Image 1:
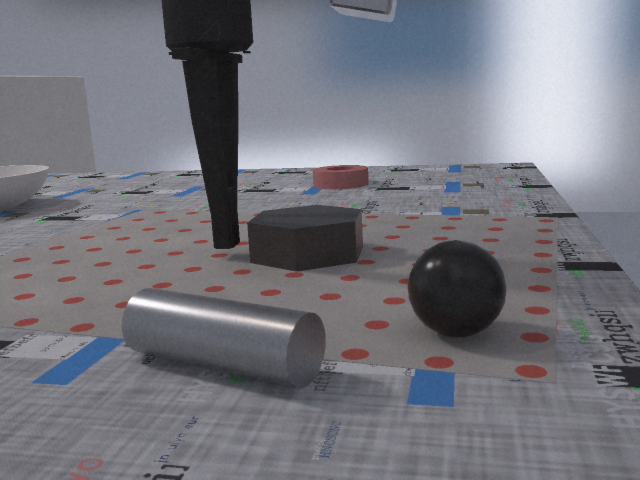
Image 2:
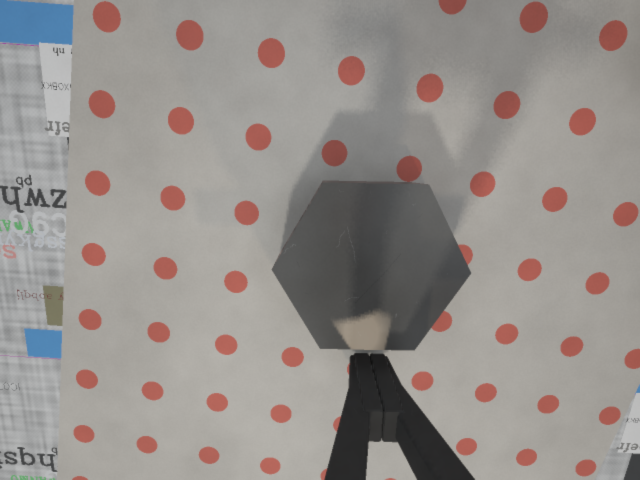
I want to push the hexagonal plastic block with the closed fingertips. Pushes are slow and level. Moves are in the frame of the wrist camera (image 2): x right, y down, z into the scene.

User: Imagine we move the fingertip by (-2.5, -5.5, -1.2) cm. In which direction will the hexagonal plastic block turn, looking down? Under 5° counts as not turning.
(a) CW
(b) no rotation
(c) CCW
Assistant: a

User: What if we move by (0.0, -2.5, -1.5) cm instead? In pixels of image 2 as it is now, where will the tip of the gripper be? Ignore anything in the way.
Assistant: (373, 324)

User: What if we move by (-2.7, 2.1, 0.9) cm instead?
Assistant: (314, 398)
